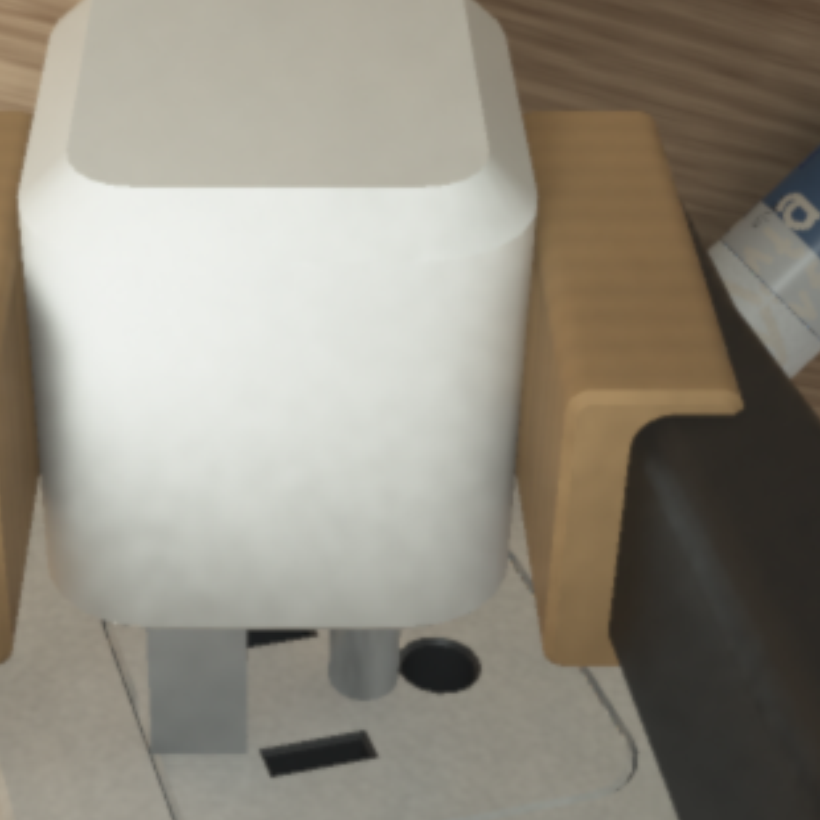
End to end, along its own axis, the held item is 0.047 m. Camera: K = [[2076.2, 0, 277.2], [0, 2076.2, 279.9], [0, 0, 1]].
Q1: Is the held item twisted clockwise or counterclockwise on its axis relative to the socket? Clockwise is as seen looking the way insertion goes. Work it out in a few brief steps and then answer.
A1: Across its tip, its midline runs from (158, 681) to (396, 681)
Matched to the socket, that would run from (162, 706) to (390, 656)
So it's rolled about 17° clockwise
Answer: clockwise
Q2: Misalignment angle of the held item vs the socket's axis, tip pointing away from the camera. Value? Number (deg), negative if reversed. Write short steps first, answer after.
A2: If it were straight, the held item would be seen about 49° from end-on
It's seen about 45° from end-on
Its rear end leans 49 - 45 = 4° closer to the camera, so its tip points farther from the camera
Answer: 4
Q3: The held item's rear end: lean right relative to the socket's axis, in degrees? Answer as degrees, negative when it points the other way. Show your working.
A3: Tip at (277, 681)
30 mm back along its center line: (277, 322)
If it were straight, that would be at (300, 307)
The difference has a component of 21.3 px left
At about 16.37 px/mm, that's 21.3 / 16.37 = 1.3 mm
Its rear end leans asin(1.3 / 30) = 2° that way, so its tip points right
Answer: -2
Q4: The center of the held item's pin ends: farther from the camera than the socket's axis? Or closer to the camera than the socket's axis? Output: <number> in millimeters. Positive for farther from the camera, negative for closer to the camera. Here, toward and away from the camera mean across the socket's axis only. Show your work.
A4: Tip at (277, 681), socket at (360, 678)
Gap along the axis ≈ 0.9 mm
Pushed straight in, it lands at (277, 691)
Its miss has a component of 19.2 px closer to the camera
Scale that way ≈ 9.69 px/mm
Offset = 19.2 / 9.69 = 2.0 mm
Answer: -2.0
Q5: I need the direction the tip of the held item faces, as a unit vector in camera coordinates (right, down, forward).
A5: [0.00, 0.83, 0.55]
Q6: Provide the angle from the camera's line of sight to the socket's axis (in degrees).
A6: 49°
